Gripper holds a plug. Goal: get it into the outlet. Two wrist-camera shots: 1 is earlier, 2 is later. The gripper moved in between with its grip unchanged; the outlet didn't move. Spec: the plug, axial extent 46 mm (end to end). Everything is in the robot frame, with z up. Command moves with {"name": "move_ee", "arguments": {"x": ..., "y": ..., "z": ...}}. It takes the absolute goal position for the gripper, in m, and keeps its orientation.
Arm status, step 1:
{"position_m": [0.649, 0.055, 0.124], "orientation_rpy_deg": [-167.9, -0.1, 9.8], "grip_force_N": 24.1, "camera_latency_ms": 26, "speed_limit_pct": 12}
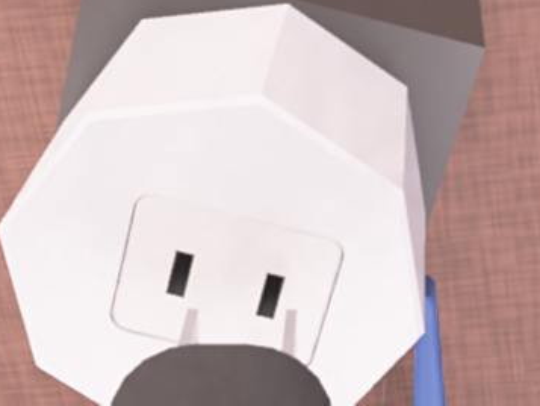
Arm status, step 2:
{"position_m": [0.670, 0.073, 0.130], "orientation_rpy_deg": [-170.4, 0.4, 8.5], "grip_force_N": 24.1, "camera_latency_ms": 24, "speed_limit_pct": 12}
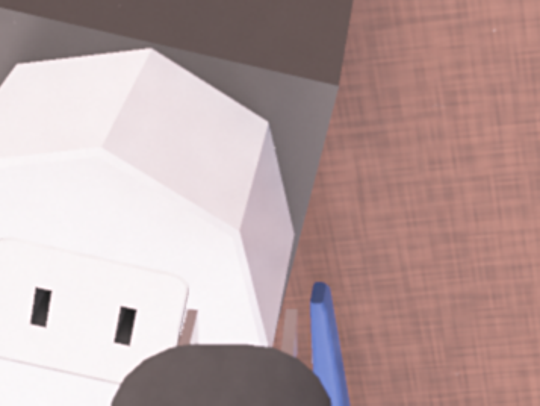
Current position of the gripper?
[0.670, 0.073, 0.130]
